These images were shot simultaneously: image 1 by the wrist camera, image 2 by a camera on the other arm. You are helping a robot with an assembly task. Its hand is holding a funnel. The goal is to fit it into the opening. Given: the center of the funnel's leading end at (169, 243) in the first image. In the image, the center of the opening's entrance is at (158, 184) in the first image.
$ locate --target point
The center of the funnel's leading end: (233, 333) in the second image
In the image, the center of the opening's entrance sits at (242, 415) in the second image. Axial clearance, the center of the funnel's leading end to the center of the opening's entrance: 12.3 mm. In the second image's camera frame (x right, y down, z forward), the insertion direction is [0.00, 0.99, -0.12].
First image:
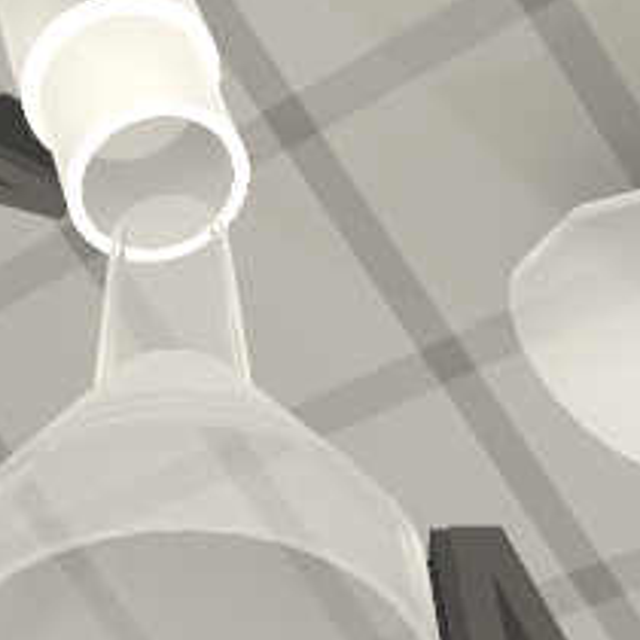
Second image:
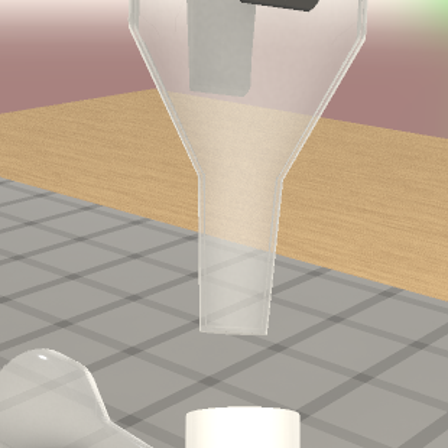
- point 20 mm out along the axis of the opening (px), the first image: (203, 308)
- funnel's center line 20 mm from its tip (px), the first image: (172, 388)
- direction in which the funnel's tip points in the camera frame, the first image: [-0.02, -0.62, 0.78]
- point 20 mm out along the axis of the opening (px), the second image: (242, 287)
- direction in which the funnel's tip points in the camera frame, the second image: [-0.05, 1.00, 0.06]
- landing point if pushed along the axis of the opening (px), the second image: (233, 413)
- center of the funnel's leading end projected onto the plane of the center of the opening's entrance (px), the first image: (143, 169)

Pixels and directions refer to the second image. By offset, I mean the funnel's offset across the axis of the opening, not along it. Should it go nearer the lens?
No

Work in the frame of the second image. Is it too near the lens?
Yes

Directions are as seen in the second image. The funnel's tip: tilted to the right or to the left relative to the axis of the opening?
left

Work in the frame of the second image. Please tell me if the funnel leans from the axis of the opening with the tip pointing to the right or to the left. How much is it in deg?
3° left

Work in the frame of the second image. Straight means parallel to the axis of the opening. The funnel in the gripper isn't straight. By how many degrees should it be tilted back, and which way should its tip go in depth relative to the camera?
10°, tip toward the camera

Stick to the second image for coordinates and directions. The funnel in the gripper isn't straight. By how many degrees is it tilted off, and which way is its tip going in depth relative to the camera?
10°, tip away from the camera

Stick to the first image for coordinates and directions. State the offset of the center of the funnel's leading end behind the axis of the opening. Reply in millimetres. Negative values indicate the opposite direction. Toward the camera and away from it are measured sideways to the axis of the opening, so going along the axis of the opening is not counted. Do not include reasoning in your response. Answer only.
-2
